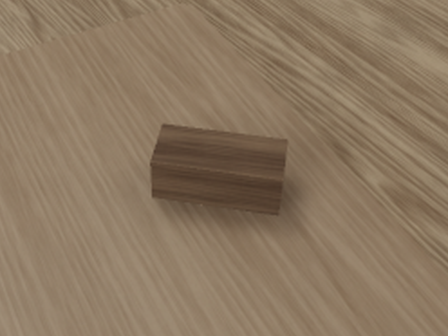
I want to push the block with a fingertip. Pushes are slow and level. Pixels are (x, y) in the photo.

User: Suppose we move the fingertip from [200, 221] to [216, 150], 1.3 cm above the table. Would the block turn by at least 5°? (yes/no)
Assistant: yes
